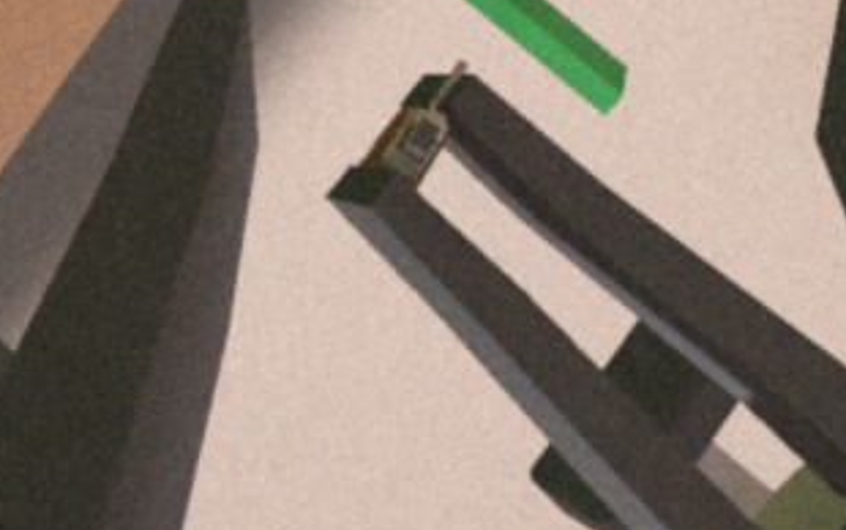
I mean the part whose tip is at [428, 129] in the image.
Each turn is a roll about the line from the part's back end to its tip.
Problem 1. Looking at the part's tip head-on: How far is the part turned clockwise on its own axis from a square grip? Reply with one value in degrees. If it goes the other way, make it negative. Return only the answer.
-7
